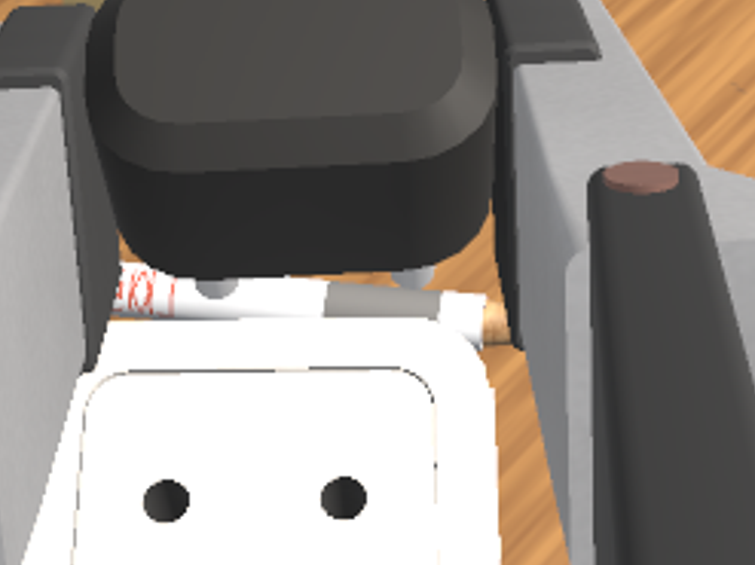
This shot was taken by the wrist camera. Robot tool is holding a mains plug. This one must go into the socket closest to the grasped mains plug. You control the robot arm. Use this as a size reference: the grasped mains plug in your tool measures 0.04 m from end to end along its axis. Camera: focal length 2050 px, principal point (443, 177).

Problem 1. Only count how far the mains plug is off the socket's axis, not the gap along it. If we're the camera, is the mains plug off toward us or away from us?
away from us

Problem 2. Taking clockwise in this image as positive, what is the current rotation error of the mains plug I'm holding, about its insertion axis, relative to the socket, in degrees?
-2.3°

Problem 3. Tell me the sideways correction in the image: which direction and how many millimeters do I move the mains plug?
Left, 9 mm

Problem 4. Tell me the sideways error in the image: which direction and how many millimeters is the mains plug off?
Right, 9 mm
